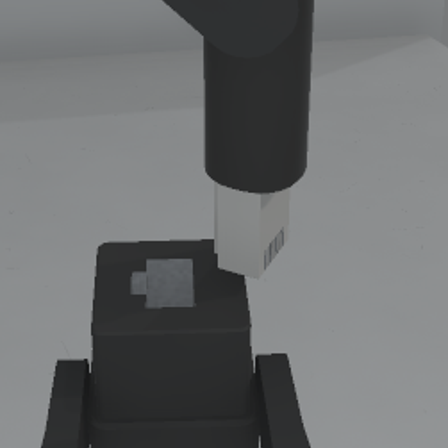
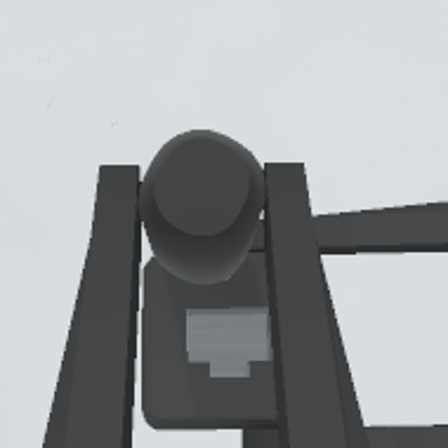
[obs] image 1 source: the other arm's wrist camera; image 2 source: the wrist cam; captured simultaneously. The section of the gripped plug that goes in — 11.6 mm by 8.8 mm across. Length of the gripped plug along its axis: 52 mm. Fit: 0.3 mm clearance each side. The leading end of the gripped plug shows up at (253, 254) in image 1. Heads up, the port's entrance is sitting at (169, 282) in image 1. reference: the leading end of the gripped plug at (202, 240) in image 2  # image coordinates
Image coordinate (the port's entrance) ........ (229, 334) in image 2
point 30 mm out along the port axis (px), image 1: (164, 103)
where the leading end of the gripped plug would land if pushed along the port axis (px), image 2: (202, 242)

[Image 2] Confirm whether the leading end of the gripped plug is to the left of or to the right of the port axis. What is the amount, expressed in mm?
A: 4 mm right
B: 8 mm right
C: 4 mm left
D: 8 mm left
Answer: C

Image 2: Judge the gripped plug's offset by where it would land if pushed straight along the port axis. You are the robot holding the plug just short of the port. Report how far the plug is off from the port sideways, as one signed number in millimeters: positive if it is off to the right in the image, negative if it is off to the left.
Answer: -4 mm

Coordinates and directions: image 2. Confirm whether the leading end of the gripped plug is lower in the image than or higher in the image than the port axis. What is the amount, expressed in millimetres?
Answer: higher, 13 mm

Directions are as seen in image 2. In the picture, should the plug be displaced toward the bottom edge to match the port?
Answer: Yes
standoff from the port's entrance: 2 mm
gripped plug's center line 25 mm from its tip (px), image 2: (202, 218)
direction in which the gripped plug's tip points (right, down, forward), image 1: [0.03, 0.88, 0.47]
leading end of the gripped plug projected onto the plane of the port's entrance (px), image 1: (253, 266)
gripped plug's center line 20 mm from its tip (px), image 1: (255, 139)

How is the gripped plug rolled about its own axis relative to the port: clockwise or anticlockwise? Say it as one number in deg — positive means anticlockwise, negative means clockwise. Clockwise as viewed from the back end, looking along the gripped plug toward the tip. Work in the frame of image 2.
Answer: -29

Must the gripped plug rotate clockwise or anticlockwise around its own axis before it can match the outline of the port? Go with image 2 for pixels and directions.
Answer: anticlockwise
